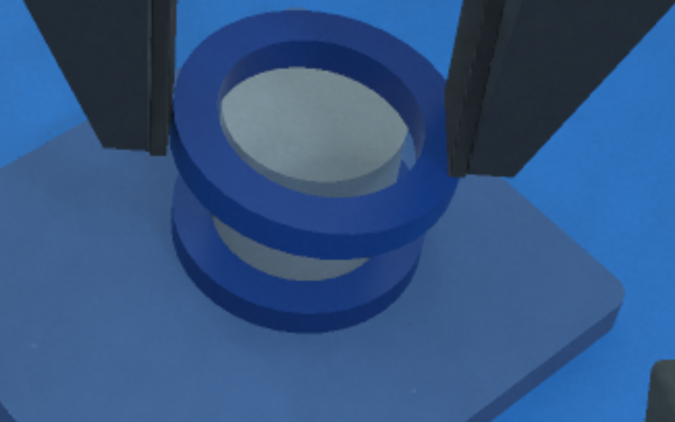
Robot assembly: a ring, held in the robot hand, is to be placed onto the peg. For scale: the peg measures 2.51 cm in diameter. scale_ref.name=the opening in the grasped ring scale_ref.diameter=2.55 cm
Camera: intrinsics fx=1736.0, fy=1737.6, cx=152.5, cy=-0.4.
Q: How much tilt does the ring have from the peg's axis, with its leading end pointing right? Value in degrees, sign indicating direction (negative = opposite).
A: -4

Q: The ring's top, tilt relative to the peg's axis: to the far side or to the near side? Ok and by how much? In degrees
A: 2 degrees to the far side

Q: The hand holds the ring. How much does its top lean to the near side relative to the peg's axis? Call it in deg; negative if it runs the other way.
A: -2

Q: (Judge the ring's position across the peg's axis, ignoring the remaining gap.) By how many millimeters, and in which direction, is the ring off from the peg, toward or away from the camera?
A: 15 mm toward the camera

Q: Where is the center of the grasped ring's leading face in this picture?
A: (313, 143)

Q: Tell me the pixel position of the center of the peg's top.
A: (315, 108)

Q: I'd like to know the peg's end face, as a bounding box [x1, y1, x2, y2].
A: [222, 39, 408, 181]

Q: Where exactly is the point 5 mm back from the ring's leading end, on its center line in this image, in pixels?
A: (321, 116)

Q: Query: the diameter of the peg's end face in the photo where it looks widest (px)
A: 188

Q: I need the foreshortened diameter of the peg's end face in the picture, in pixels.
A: 139

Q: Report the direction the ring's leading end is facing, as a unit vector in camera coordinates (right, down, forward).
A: [-0.11, 0.71, 0.69]

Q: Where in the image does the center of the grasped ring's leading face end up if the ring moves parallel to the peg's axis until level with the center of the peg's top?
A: (305, 194)

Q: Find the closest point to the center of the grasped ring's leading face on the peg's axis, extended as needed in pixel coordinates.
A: (323, 56)
